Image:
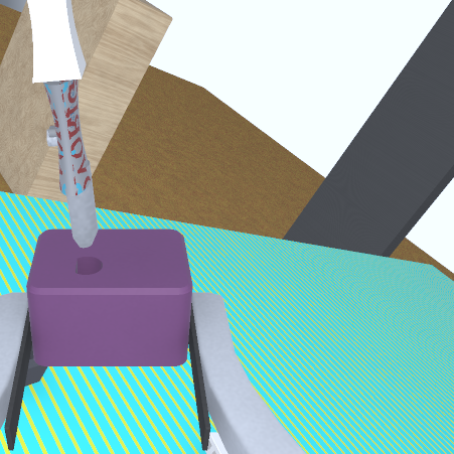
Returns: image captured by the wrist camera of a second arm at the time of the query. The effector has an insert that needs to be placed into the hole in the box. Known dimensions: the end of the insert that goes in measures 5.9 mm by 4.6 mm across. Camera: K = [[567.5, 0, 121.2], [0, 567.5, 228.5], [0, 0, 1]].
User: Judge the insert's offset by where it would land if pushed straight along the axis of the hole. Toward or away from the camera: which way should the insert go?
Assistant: Away from the camera

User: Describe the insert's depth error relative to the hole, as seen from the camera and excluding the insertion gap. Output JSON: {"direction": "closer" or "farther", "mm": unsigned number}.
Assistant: {"direction": "closer", "mm": 2.7}

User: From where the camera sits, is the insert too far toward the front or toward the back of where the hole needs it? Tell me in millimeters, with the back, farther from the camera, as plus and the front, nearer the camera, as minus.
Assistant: -2.7 mm

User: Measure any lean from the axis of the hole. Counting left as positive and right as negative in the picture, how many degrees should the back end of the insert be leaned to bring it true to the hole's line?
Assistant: -5.0°
